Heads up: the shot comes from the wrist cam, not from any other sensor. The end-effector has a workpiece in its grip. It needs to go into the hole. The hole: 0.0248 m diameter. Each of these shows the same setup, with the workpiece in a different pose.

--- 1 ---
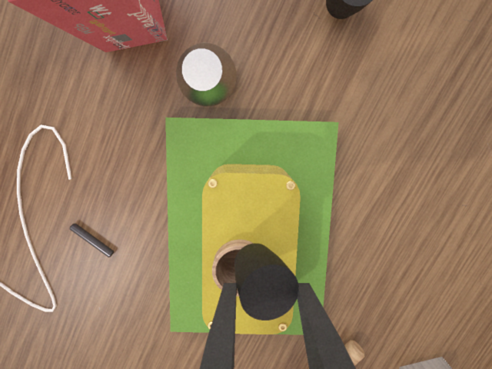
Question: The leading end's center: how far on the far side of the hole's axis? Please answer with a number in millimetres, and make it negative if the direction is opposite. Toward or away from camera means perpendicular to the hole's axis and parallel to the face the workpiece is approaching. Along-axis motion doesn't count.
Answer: -7.0
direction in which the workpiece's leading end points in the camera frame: [-0.20, -0.21, 0.96]

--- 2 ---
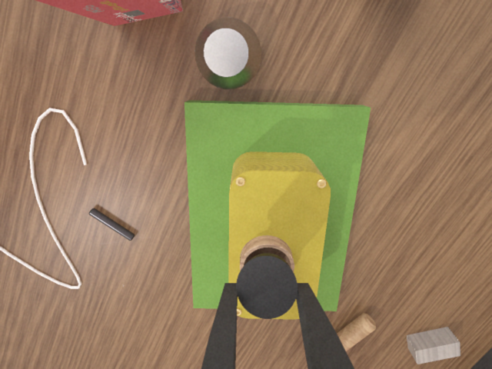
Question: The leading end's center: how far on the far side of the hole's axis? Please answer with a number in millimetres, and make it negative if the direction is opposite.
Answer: 0.1
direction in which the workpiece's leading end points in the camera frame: [0.09, 0.09, 0.99]

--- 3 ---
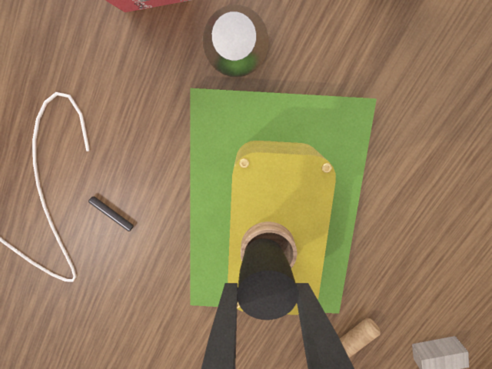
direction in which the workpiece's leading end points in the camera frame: [0.00, -0.35, 0.93]

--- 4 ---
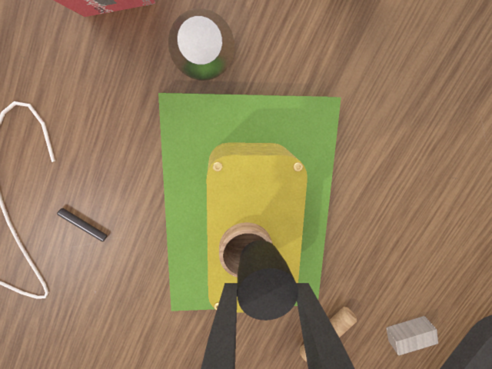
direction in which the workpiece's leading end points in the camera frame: [-0.08, -0.30, 0.95]
